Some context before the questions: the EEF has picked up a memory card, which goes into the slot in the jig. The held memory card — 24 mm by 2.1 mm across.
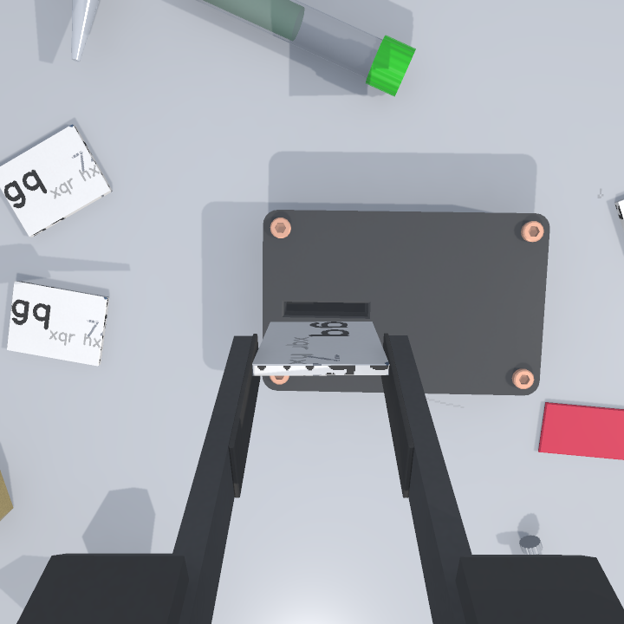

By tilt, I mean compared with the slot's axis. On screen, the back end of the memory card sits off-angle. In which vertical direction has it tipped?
Down

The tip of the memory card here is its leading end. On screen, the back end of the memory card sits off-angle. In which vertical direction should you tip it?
Up

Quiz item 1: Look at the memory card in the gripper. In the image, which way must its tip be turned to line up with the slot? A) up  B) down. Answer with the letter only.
B

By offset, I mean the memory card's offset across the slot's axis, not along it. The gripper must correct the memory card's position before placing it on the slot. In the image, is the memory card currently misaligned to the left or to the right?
To the left
